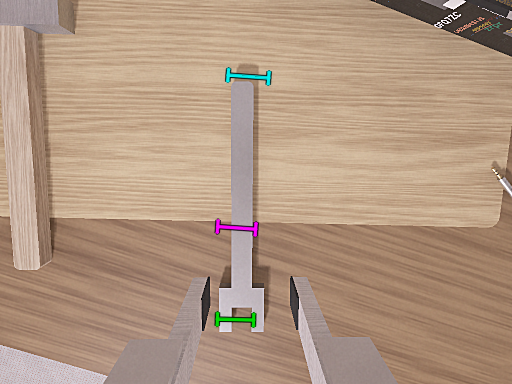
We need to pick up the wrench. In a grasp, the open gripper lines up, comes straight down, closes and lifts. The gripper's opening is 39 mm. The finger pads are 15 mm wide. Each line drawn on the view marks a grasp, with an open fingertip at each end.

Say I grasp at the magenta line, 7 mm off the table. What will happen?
It's held firmly, and lifts cleanly.
